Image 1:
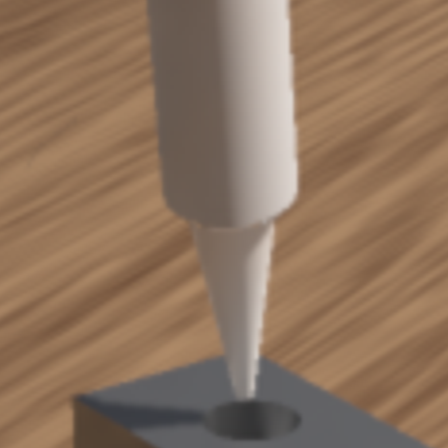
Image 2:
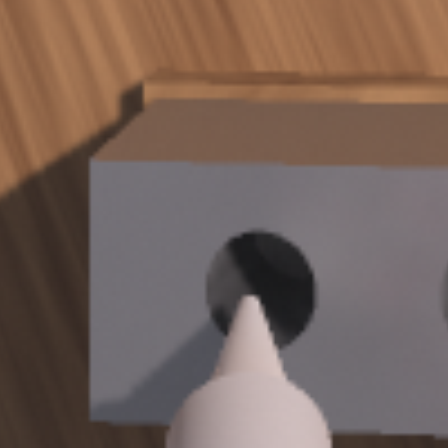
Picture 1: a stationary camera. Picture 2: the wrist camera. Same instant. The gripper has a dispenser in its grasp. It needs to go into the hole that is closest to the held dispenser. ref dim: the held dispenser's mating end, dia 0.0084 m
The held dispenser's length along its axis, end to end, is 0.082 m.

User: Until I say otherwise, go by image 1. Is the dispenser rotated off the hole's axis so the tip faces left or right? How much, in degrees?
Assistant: Right, 3°
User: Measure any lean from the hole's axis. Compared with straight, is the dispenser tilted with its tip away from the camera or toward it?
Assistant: It's tilted with its tip away from the camera.
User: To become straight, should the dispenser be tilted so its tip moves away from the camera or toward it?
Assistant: It should be tilted so its tip moves toward the camera.
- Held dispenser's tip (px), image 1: (244, 394)
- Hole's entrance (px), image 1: (251, 420)
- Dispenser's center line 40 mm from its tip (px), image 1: (219, 28)
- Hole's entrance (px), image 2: (260, 291)
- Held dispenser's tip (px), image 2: (249, 305)
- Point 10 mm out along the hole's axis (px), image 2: (238, 325)
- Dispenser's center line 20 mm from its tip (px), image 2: (248, 432)
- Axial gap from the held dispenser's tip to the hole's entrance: 2.6 mm
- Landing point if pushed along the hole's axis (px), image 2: (255, 296)
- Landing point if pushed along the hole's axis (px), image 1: (244, 420)
